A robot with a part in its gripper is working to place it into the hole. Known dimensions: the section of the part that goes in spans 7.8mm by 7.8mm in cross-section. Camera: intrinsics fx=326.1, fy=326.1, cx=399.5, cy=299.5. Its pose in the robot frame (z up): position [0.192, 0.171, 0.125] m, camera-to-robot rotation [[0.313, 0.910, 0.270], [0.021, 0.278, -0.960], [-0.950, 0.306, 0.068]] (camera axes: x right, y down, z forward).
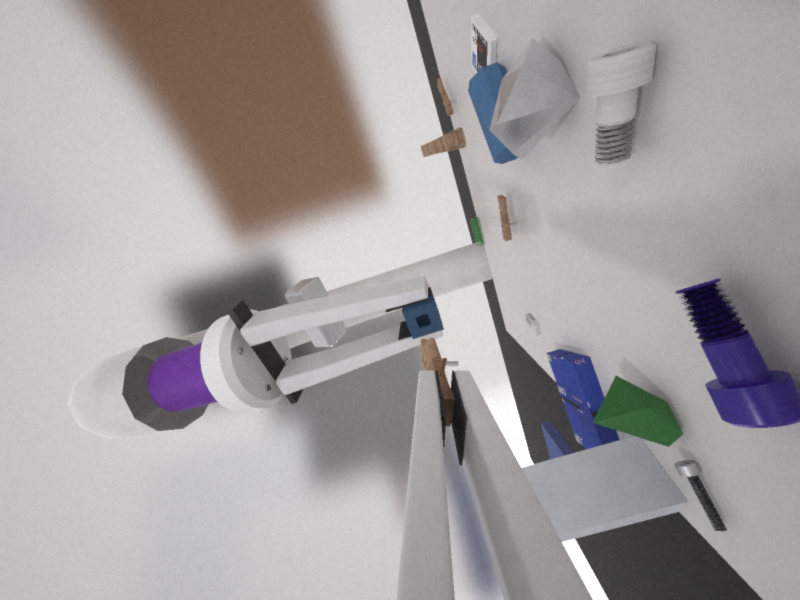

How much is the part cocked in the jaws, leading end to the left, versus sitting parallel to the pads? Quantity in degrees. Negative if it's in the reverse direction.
5

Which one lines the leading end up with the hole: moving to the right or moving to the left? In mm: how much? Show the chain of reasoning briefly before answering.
Leading end at x=427, y=345, hole at x=423, y=321
Gap along the axis ≈ 26.8 mm
Pushed straight in, it lands at x=422, y=320
Its miss has a component of 0.6 px to the left
Scale that way ≈ 1.65 px/mm
Offset = 0.6 / 1.65 = 0.4 mm
Final answer: 0.4 mm right

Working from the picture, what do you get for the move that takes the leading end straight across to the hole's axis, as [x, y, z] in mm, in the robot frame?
[0.4, 0.0, -0.3]

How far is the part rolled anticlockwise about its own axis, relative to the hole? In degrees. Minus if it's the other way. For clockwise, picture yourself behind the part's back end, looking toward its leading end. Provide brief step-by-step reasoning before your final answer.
Across its leading end, its midline runs from x=419, y=344 to x=434, y=345
Matched to the hole, that would run from x=420, y=347 to x=434, y=342
So it's rolled about 26° clockwise
Final answer: -26

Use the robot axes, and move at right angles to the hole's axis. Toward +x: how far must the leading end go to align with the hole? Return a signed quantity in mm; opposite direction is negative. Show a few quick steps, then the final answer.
Move to the right ≈ 0.4 mm, along [0.13, 0.03, -0.99]
Move away from the viewer ≈ 0.4 mm, along [0.98, -0.16, 0.12]
x: 0.4 × 0.13 + 0.4 × 0.98 = 0.4 mm
Final answer: 0.4

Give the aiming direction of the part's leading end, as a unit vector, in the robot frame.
[-0.16, -0.99, 0.01]

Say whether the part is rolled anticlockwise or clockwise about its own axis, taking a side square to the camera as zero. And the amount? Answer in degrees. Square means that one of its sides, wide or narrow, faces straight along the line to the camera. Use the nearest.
22° clockwise

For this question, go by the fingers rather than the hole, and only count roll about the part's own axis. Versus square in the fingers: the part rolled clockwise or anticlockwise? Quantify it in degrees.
6° clockwise

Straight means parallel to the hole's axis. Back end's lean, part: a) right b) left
a

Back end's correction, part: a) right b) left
b

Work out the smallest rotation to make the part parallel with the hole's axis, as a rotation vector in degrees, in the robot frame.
[4, -1, 0]
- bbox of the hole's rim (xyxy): [415, 313, 431, 328]
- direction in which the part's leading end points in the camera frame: [-0.08, -0.41, 0.91]
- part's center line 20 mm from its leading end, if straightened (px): x=431, y=368
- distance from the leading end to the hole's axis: 0.5 mm
